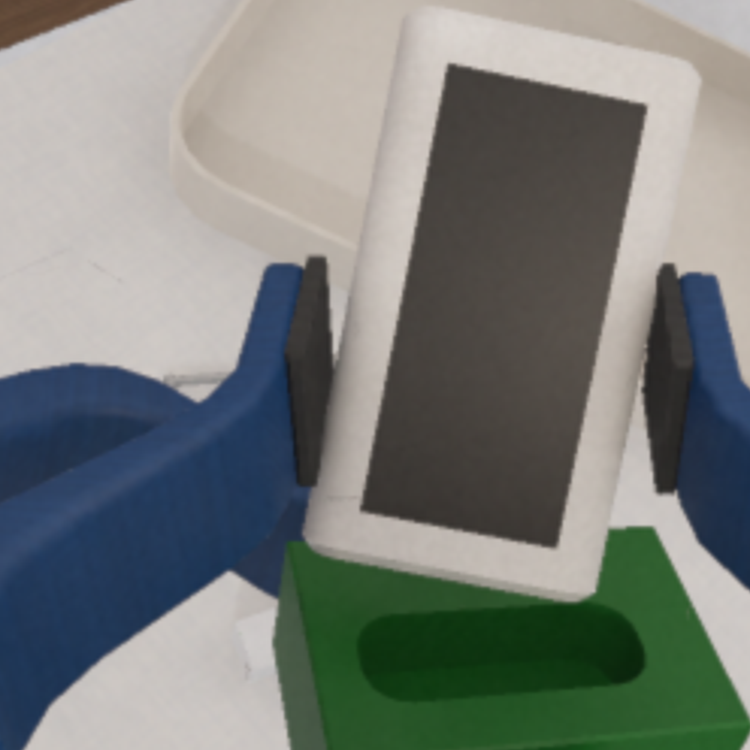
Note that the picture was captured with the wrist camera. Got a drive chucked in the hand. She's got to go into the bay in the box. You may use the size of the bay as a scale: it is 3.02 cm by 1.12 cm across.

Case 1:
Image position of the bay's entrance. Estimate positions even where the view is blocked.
[504, 649]
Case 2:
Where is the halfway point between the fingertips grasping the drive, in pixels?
[489, 324]
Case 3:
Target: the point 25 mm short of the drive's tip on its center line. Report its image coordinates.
[497, 321]
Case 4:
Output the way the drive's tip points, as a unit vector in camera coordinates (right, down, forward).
[-0.20, 0.98, 0.06]
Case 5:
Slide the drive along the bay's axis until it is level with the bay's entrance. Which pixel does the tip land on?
[434, 623]
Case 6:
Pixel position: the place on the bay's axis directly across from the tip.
[520, 597]
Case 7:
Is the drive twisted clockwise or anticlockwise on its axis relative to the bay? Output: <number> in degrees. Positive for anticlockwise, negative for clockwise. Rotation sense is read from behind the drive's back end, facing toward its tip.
-19
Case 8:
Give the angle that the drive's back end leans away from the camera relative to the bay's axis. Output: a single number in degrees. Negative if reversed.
+33
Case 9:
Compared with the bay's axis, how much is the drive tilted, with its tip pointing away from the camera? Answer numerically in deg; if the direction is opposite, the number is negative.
-33
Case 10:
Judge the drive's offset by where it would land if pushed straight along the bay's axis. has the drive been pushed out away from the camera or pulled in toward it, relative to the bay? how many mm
pushed out away from the camera, 1 mm
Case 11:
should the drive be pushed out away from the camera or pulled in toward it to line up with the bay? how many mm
pulled in toward the camera, 1 mm
